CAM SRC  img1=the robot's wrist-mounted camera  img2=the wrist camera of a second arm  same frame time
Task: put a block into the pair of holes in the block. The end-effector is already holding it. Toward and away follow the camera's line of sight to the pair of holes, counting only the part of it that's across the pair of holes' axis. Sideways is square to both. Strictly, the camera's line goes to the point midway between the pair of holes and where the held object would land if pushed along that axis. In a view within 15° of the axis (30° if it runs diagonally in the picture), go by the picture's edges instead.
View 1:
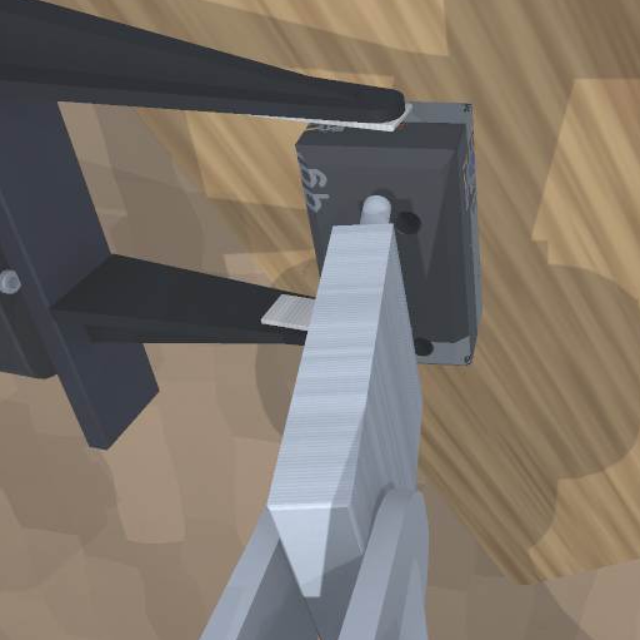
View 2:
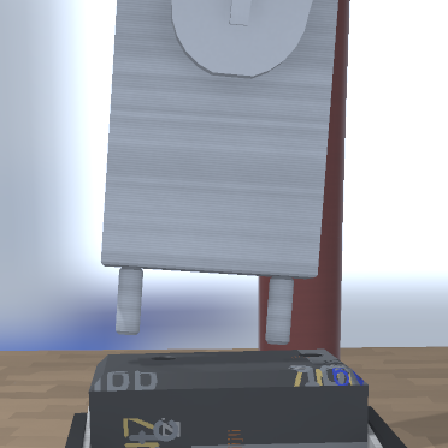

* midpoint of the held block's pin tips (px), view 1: (389, 269)
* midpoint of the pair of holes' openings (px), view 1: (414, 288)
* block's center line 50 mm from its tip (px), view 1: (352, 523)
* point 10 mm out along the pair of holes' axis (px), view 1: (403, 323)
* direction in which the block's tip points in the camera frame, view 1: [-0.03, -0.66, 0.75]
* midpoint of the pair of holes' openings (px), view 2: (237, 356)
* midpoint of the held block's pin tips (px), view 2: (202, 339)
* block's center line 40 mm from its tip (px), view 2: (217, 115)
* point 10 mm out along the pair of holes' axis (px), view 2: (236, 302)
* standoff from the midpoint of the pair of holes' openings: 3.8 mm
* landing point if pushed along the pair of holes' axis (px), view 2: (202, 360)
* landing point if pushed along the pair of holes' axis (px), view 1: (394, 257)
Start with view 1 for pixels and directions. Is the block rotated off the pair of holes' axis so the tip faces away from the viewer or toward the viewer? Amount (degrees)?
toward, 3 deg
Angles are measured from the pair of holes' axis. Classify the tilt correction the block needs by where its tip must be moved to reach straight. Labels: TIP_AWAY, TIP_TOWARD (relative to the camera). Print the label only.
TIP_AWAY
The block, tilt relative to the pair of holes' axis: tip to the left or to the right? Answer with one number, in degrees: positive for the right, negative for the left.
-7
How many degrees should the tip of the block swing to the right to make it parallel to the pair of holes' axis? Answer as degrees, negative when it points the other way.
7
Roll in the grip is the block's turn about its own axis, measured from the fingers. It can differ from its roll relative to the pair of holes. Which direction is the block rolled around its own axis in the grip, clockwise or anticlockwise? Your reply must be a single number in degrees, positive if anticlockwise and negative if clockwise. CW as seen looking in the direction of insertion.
1
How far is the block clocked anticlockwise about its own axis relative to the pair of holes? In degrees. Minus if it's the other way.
1
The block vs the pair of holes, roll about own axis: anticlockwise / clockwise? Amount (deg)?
anticlockwise, 1 deg
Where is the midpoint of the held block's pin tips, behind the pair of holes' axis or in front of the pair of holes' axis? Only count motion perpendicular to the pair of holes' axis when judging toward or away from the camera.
in front
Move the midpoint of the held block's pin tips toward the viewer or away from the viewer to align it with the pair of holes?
away
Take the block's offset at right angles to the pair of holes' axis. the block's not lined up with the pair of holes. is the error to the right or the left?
to the left
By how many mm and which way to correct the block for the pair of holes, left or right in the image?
5.1 mm right
